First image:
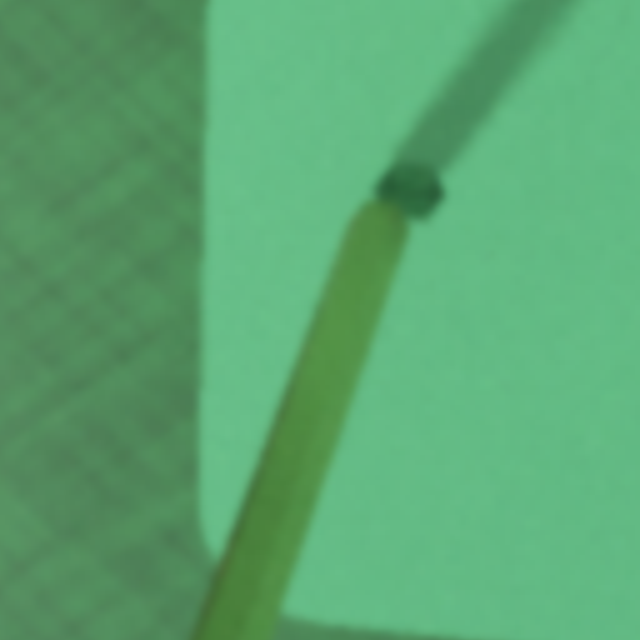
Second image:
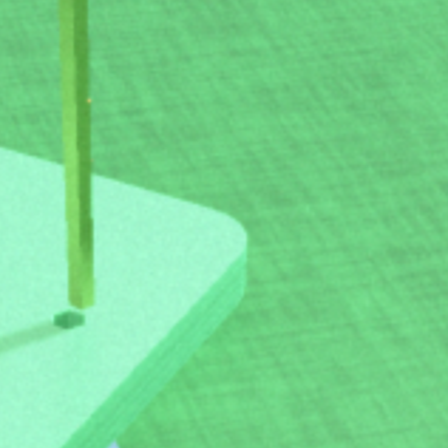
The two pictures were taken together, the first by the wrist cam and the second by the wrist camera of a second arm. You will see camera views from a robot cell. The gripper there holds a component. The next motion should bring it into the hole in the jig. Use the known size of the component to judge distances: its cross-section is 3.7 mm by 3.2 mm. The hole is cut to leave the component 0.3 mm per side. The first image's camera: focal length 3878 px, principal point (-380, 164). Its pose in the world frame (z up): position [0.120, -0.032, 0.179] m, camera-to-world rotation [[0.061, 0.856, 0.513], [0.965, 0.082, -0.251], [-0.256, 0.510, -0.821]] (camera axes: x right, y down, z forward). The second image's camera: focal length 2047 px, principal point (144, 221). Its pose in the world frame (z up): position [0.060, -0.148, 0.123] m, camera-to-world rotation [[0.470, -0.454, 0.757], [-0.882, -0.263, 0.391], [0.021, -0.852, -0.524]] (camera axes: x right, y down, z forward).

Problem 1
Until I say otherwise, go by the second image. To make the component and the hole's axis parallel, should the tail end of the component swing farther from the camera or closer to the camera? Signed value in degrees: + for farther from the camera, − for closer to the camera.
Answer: +9
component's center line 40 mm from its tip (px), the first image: (265, 540)
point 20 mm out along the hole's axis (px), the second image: (68, 179)

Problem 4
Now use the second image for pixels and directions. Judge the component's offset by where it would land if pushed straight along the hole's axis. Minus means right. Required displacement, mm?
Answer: 1.6 mm

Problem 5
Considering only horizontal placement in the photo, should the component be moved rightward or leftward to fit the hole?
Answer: It should be moved leftward.
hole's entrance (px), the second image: (68, 319)
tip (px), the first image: (379, 224)
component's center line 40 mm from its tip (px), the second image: (73, 33)
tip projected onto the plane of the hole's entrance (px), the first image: (384, 201)
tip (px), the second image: (81, 301)
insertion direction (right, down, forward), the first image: [0.26, -0.51, 0.82]
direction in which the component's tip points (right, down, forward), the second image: [0.00, 0.76, 0.65]

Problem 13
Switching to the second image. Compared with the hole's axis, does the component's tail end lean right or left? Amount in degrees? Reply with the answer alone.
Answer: left, 2°

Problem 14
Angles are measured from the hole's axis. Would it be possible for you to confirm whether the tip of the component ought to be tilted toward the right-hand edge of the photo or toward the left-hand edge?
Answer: It ought to be tilted toward the left-hand edge.

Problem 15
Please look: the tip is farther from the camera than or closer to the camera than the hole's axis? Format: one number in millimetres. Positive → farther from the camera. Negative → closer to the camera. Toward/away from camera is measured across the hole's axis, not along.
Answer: -0.1
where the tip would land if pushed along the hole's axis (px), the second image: (81, 319)
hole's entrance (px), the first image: (409, 192)
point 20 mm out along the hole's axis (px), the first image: (377, 382)

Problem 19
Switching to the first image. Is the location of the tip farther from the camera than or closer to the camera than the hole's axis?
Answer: farther

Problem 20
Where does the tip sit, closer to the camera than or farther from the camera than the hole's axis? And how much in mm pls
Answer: farther, 0.9 mm

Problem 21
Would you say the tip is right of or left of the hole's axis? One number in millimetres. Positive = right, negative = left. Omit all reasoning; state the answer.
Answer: -1.4

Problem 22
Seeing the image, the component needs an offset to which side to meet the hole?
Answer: The right
